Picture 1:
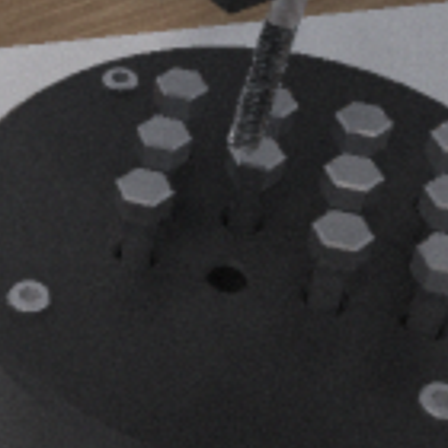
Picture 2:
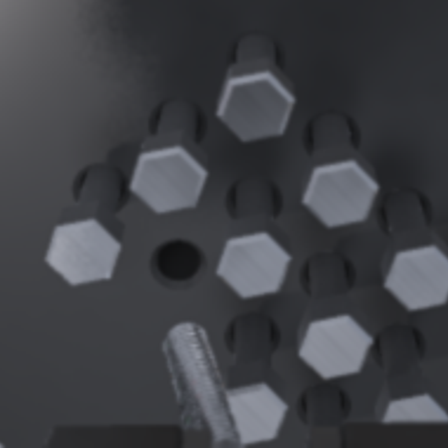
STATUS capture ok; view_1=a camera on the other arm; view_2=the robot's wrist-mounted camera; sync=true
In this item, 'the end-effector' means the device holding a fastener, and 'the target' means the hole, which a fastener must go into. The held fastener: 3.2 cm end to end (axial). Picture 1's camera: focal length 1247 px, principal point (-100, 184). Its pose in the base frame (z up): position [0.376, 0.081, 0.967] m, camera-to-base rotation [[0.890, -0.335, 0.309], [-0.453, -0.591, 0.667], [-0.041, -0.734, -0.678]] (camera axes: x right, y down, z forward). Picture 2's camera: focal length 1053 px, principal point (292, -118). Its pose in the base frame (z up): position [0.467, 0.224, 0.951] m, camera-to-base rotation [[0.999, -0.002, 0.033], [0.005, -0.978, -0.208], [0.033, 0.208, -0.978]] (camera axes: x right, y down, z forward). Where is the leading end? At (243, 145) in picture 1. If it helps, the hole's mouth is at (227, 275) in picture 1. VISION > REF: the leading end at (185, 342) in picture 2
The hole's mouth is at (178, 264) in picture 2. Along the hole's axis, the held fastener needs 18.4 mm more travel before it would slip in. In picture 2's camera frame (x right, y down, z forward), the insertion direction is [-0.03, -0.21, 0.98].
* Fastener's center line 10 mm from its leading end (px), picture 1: (266, 72)
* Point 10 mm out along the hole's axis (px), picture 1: (239, 220)
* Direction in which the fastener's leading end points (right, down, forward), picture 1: [-0.12, 0.84, 0.53]
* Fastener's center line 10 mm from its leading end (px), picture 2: (205, 409)
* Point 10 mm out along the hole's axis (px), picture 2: (170, 322)
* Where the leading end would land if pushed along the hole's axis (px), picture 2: (196, 232)
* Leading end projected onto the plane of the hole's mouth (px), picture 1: (222, 252)
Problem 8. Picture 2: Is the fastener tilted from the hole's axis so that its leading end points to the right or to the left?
Left
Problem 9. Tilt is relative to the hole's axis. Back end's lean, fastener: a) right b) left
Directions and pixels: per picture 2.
a
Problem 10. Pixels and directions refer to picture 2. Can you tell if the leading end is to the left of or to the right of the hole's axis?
Right
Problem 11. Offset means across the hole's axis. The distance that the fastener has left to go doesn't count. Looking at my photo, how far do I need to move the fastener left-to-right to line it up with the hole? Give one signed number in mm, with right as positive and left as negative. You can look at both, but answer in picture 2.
-1.5 mm
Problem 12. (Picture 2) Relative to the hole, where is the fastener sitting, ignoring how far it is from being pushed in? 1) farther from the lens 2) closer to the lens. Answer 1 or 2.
2
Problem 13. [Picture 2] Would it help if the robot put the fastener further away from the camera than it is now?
Yes
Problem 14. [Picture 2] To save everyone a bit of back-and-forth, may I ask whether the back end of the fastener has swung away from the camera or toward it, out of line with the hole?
Toward
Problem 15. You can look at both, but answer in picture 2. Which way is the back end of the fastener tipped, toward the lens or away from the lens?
Toward the lens
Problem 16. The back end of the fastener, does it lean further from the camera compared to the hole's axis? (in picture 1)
Yes
